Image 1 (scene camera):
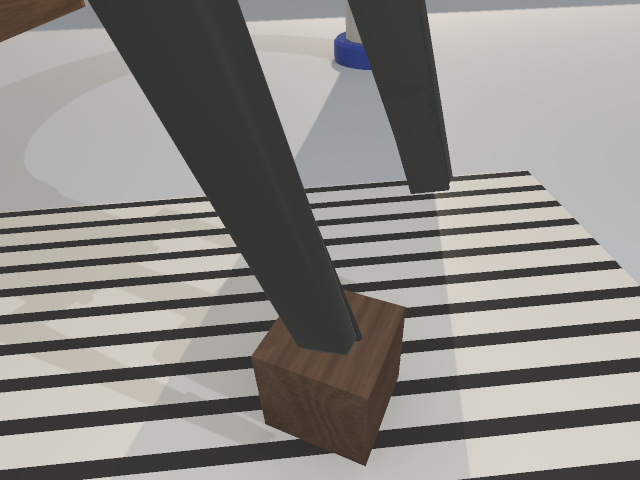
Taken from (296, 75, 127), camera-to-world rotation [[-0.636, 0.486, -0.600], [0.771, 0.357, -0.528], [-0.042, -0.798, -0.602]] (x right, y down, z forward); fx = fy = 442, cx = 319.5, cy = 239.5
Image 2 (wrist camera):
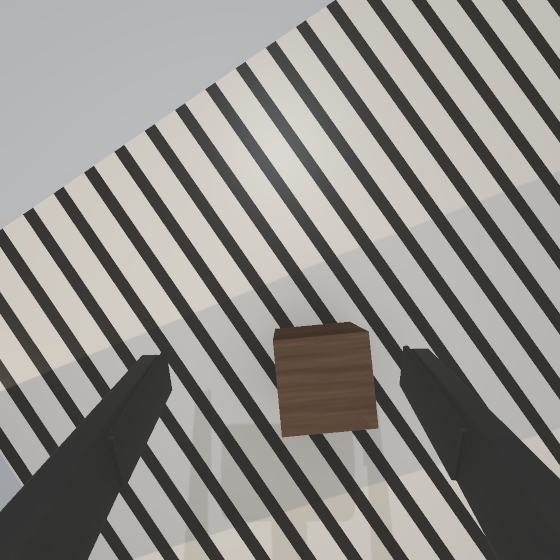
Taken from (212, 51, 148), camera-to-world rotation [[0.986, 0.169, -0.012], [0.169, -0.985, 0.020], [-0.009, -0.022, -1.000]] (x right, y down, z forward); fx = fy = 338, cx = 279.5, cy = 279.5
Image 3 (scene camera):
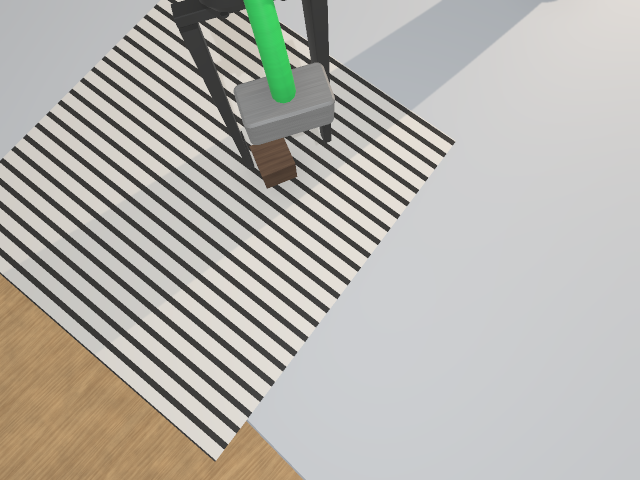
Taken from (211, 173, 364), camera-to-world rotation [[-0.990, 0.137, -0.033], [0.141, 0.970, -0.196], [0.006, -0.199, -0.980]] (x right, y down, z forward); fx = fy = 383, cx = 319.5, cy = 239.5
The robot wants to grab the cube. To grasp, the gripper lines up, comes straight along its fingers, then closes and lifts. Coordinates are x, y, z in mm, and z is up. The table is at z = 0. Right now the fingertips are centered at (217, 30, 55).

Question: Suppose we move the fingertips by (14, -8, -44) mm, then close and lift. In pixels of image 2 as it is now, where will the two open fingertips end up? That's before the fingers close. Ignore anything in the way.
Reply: (237, 369) and (394, 365)

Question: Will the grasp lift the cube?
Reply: Yes
